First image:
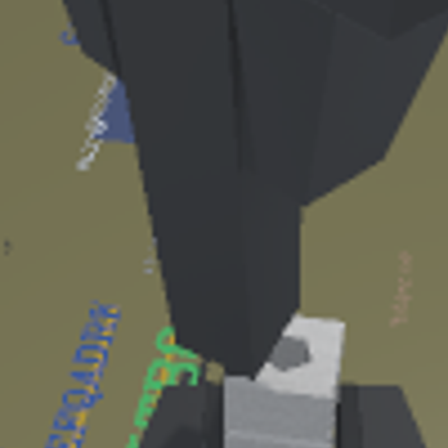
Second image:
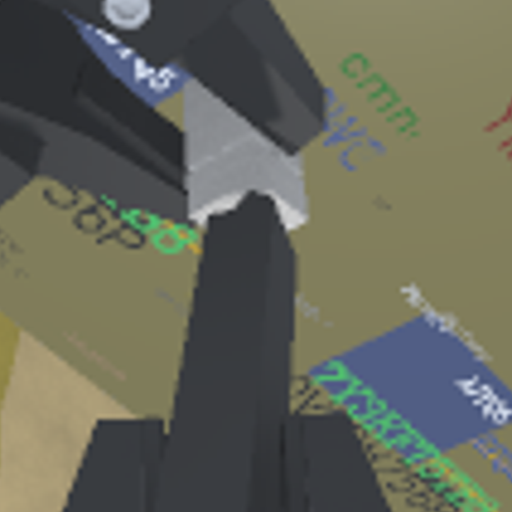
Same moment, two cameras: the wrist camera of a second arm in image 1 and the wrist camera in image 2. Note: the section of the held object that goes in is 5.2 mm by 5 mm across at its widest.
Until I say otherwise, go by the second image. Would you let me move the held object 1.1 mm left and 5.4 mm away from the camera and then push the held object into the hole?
No. Tilt the held object's back end 7° right and 12° away from the camera, pivoting on its tip. Twist it 19° counterclockwise, as seen from its back end. Then make that move, and guide it straight in.
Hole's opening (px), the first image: (286, 352)
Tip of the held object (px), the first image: (241, 356)
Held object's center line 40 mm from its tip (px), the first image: (215, 66)
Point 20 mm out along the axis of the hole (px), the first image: (293, 195)
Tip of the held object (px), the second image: (256, 205)
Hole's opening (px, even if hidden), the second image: (248, 218)
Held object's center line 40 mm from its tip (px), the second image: (227, 463)
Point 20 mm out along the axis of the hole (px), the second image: (259, 353)
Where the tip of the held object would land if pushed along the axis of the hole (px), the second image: (255, 190)
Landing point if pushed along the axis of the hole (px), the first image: (241, 373)
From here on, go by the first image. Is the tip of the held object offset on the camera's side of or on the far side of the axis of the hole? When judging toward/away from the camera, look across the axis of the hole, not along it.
Camera's side
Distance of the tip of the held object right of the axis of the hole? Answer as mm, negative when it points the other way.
-4.4
